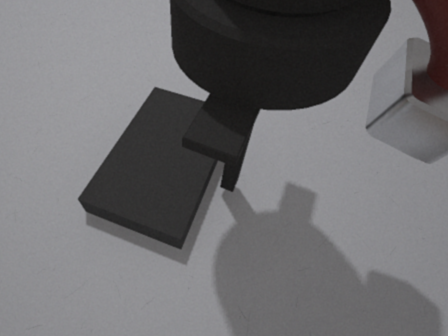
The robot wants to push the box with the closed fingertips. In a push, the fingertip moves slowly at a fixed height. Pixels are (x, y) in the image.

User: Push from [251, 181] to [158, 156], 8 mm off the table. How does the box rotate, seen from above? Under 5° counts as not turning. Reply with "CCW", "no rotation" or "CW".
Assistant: no rotation
